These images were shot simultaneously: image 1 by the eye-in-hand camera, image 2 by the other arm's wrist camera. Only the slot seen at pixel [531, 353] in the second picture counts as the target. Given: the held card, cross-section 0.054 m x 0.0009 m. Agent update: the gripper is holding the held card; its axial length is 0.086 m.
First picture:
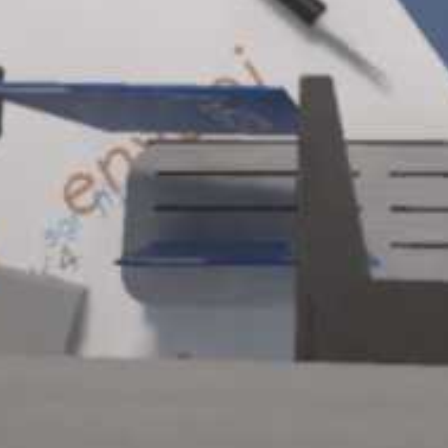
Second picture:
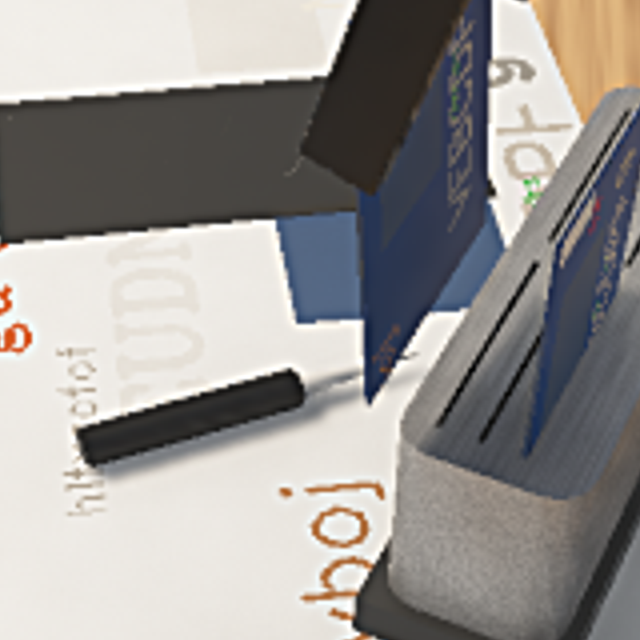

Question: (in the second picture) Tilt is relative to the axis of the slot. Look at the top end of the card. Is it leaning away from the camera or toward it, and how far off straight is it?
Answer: Toward the camera, 4 degrees

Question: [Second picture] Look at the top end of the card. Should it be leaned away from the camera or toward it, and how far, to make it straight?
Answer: Away from the camera, 4 degrees

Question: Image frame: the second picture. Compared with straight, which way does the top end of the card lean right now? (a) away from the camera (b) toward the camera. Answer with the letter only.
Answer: b

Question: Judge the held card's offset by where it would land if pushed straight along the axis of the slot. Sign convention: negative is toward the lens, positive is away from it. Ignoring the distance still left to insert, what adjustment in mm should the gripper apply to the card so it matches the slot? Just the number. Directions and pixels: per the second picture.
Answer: 5

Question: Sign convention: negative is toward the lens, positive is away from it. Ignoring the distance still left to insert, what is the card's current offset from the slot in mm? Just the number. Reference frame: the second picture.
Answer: -5

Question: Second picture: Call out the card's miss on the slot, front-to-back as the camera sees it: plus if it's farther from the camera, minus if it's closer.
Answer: -5 mm

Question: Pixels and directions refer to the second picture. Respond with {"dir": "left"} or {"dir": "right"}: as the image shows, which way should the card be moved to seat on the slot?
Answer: {"dir": "right"}

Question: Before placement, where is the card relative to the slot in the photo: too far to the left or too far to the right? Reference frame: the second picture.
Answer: It's too far to the left.

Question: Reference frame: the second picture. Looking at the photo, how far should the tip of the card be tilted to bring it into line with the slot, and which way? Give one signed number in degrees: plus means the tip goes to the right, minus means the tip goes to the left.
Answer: -4°

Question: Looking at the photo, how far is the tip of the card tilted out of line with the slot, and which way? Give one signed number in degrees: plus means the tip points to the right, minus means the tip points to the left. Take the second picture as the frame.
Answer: 4°

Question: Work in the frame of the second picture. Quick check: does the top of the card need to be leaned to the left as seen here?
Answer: No.
